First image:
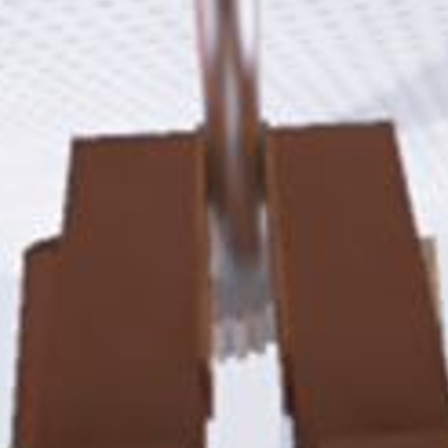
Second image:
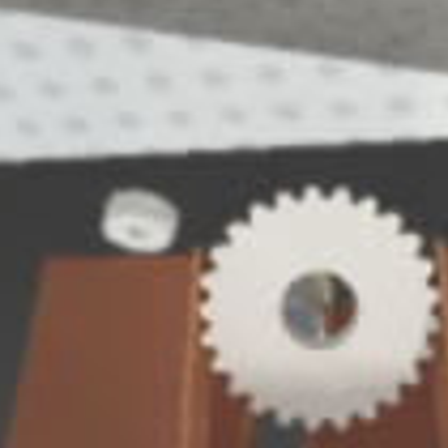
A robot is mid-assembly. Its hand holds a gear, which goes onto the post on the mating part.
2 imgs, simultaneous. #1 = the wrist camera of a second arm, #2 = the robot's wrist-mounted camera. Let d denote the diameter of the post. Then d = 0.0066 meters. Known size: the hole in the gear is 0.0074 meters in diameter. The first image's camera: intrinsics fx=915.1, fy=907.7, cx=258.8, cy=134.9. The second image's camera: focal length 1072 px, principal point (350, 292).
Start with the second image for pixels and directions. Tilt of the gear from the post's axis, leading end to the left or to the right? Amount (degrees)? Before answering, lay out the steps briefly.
Leading end at (319, 302)
10 mm back along its center line: (319, 311)
If it were straight, that would be at (319, 311)
The difference has a component of 0.0 px to the right
At about 11.02 px/mm, that's 0.0 / 11.02 = 0.0 mm
Its rear end leans asin(0.0 / 10) = 0° that way
Answer: 0 deg
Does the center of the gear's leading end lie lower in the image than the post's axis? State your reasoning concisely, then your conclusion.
Leading end at (319, 302), post at (292, 332)
Gap along the axis ≈ 0.2 mm
Pushed straight on, it lands at (319, 301)
Its miss has a component of 30.6 px toward the top of the picture
Scale that way ≈ 9.92 px/mm
Offset = 30.6 / 9.92 = 3.1 mm
Answer: no
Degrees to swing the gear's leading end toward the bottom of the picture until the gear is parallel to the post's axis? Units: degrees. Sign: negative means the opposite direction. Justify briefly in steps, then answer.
Leading end at (319, 302)
10 mm back along its center line: (319, 311)
If it were straight, that would be at (319, 311)
The difference has a component of 0.0 px toward the top of the picture
At about 10.97 px/mm, that's 0.0 / 10.97 = 0.0 mm
Its rear end leans asin(0.0 / 10) = 0° that way
Answer: 0
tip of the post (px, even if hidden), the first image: (240, 272)
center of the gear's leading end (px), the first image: (222, 253)
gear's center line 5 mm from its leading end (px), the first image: (224, 277)
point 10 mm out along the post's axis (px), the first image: (243, 318)
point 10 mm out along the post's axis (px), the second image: (289, 345)
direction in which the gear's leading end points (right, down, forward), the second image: [-0.03, -0.08, 1.00]
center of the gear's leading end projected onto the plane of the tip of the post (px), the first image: (222, 253)
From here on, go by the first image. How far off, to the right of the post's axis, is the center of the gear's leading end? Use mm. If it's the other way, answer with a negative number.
-2.2
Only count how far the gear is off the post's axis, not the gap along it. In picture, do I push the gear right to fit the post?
Yes
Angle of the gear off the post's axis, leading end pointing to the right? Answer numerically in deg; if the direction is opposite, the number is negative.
0
